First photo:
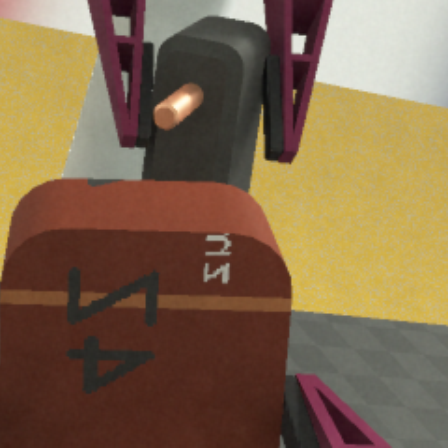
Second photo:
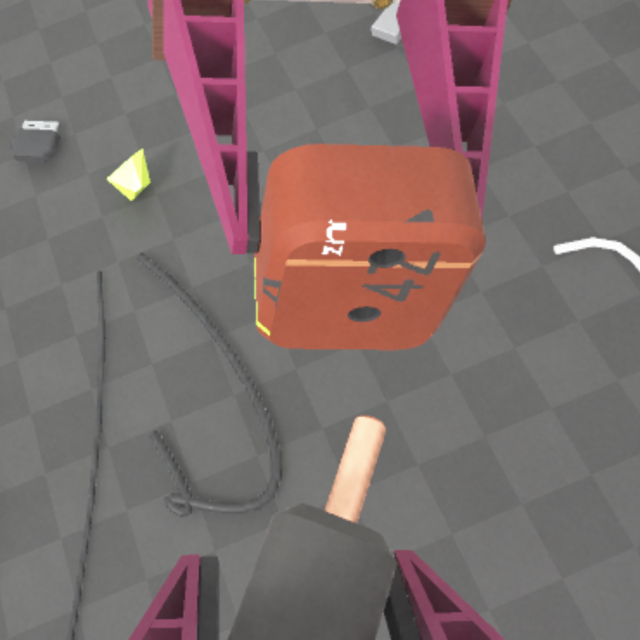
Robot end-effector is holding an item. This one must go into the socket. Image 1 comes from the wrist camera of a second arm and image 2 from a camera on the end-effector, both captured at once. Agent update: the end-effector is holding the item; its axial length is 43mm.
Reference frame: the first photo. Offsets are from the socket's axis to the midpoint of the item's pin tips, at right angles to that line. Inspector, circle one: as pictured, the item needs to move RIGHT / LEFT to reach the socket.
Left
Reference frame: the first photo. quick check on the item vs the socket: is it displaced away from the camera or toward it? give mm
toward the camera, 4.0 mm
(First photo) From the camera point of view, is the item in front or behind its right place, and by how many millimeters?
In front, 4.0 mm
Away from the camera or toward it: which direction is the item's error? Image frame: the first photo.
Toward the camera.
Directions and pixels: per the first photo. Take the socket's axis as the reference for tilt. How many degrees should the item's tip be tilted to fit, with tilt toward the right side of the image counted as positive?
22°
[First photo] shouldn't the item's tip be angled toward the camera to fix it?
no
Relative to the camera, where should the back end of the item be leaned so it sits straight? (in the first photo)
Toward the camera
